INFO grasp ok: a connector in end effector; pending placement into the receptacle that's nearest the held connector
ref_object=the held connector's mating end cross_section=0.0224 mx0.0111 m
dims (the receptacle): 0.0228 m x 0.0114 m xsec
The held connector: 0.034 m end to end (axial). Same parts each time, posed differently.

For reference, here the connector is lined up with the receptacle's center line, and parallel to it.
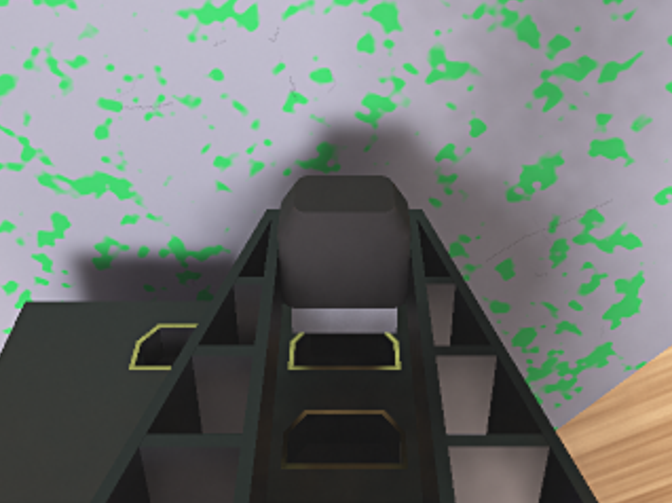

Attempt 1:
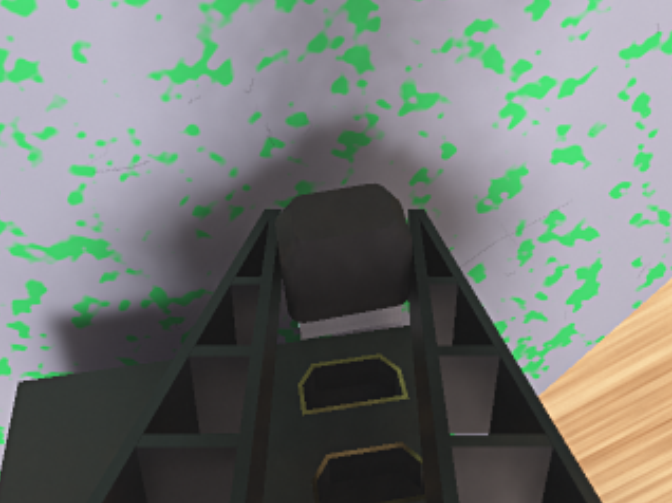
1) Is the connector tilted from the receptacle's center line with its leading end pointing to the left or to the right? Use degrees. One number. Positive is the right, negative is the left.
1

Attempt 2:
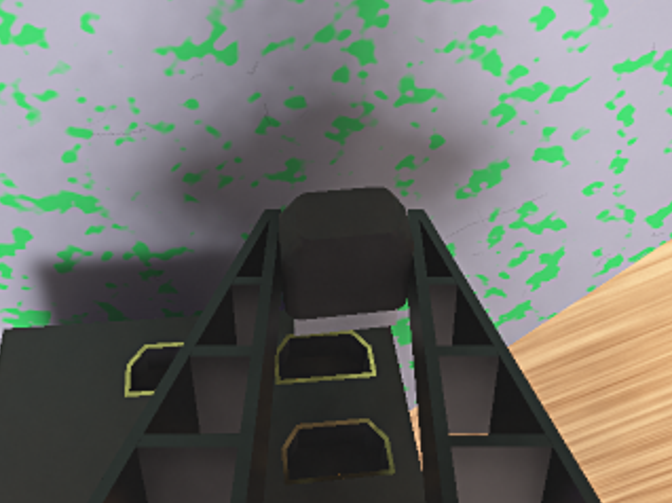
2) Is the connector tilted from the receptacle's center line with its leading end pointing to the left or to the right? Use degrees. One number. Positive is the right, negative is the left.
4

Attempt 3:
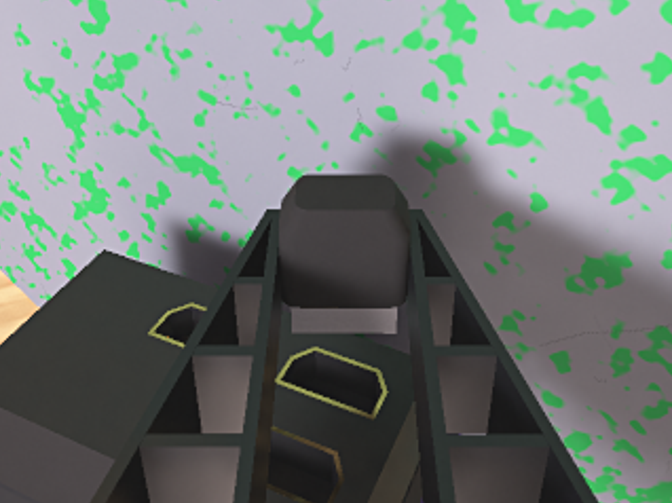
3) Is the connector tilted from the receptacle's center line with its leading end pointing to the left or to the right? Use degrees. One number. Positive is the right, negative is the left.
0

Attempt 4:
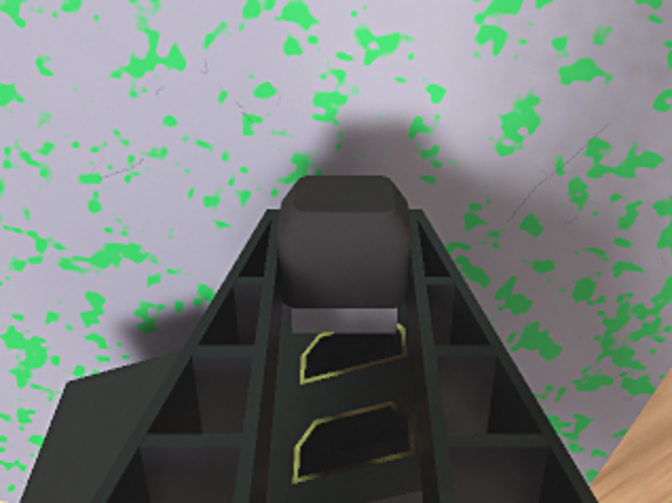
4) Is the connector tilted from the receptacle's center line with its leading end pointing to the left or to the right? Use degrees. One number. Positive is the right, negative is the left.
-19

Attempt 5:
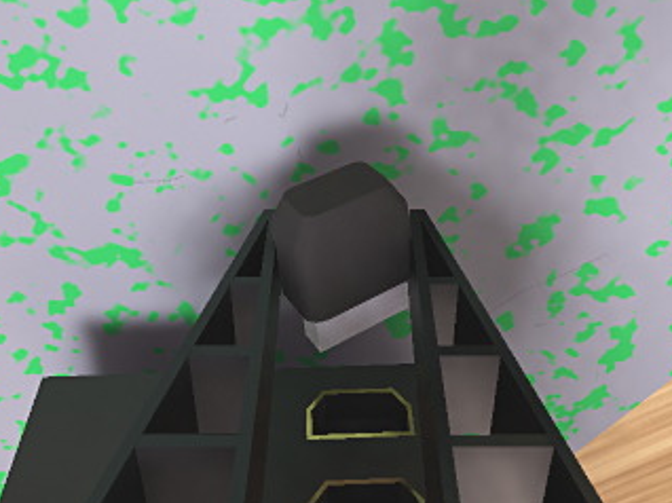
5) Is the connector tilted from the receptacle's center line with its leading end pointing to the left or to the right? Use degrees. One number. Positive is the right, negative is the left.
6

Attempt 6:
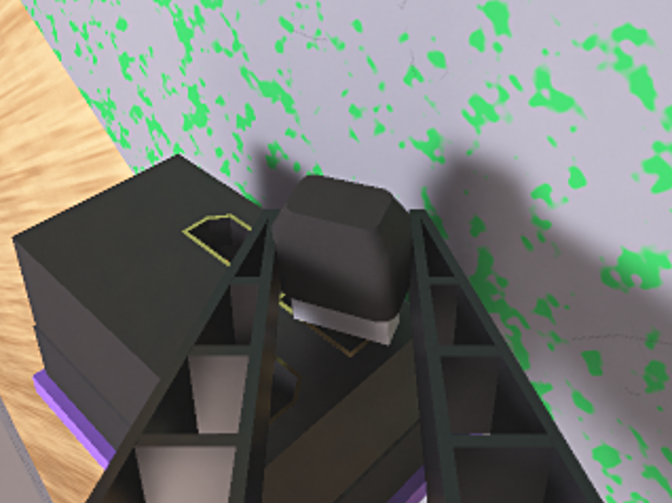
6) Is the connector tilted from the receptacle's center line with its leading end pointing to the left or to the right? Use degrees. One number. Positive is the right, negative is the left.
4

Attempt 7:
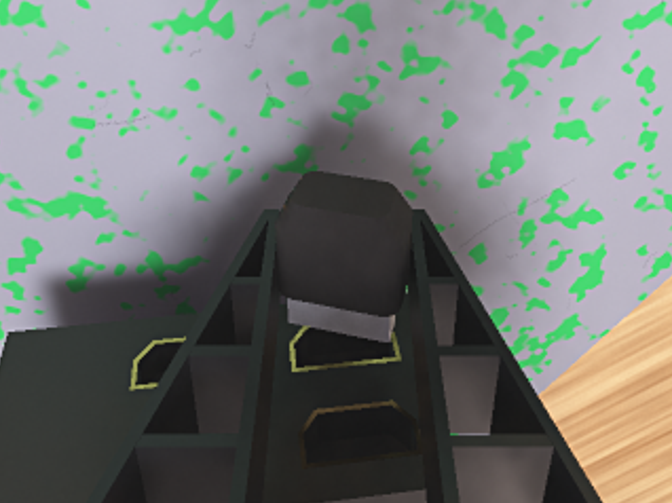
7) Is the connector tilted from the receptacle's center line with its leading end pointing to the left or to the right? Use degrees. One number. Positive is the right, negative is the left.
0
